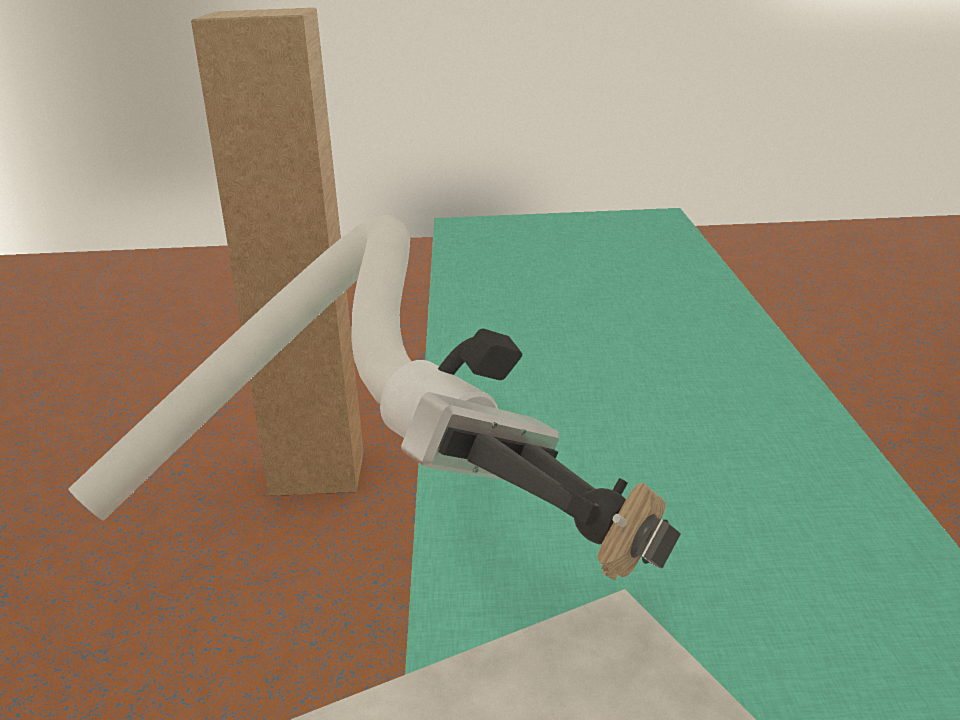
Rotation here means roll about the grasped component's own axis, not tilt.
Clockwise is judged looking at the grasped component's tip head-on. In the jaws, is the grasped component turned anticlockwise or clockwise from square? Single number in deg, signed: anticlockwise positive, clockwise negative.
-17.2
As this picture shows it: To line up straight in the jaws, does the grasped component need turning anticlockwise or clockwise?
Anticlockwise
